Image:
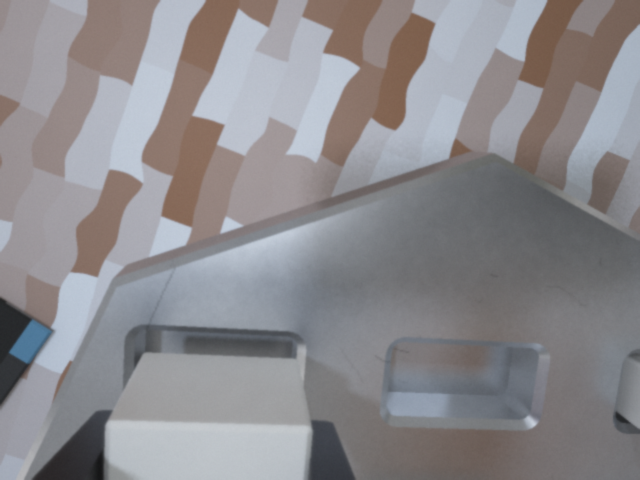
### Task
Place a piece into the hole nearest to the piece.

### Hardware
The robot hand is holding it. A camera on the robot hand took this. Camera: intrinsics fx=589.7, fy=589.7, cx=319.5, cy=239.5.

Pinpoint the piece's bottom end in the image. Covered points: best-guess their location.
[219, 387]

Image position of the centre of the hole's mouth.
[215, 375]

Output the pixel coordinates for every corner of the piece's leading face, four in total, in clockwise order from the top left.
[147, 355], [294, 361], [289, 418], [144, 414]

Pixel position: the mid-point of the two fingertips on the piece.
[216, 423]

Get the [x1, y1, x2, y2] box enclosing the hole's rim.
[130, 331, 298, 416]

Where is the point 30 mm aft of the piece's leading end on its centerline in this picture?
[210, 455]

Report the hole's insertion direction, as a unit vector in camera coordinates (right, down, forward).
[-0.11, -0.17, 0.98]

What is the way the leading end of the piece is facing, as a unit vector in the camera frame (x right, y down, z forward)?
[-0.11, -0.16, 0.98]

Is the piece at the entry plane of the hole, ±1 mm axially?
no

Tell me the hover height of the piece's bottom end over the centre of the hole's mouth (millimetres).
5.5 mm

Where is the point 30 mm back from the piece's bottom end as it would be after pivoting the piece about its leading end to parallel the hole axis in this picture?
[209, 456]

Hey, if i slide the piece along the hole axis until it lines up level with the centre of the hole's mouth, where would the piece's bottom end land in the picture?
[221, 378]

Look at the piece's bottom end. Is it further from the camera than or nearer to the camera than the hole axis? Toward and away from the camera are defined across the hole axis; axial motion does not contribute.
further

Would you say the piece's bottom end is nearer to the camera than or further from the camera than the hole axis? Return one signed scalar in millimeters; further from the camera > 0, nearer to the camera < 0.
+0.6
